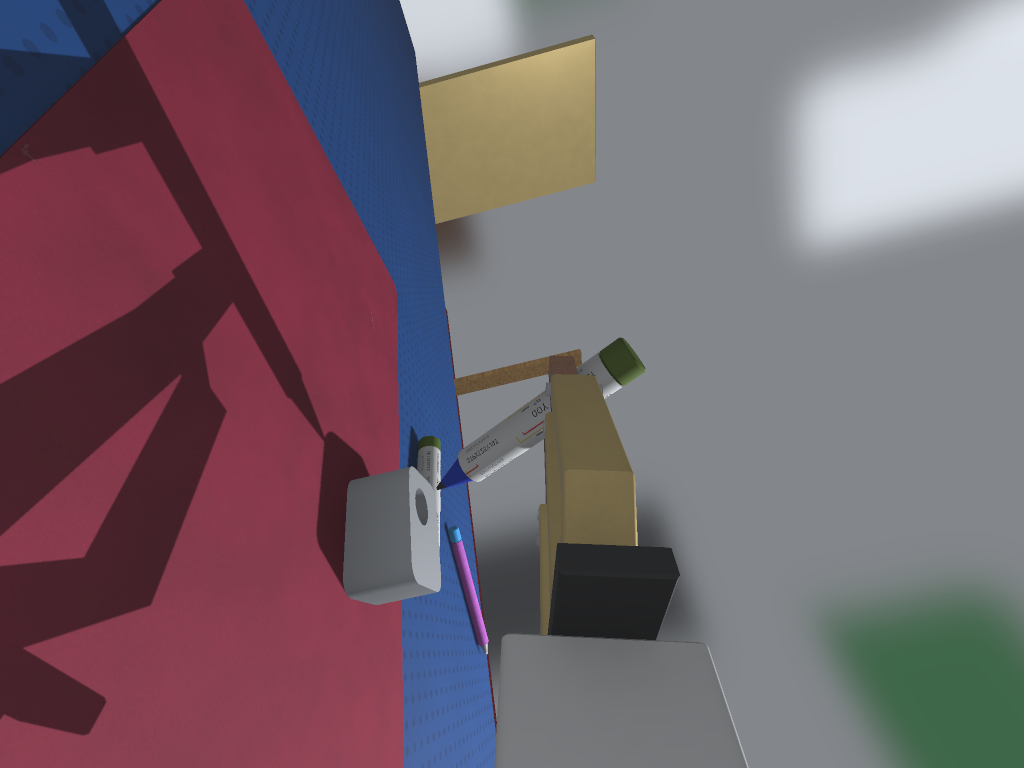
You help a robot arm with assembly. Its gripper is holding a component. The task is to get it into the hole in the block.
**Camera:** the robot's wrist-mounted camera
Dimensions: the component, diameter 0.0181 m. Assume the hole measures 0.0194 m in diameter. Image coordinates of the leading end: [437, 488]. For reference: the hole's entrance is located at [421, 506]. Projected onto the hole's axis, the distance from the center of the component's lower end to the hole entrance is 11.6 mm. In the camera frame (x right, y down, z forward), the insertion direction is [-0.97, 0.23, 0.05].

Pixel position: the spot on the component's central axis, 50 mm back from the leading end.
[510, 438]
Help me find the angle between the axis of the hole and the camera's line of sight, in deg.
73 degrees
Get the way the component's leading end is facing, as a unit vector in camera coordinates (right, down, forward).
[-0.75, 0.56, 0.35]
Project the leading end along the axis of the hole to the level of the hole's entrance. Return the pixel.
[415, 493]
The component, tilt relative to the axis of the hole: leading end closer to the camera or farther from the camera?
farther
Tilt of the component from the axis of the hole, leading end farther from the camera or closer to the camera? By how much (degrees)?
farther, 23 degrees
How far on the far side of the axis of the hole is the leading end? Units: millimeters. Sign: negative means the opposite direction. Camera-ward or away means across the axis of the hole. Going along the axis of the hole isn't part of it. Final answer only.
-6.0
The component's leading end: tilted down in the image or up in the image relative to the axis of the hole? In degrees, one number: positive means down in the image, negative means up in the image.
+17
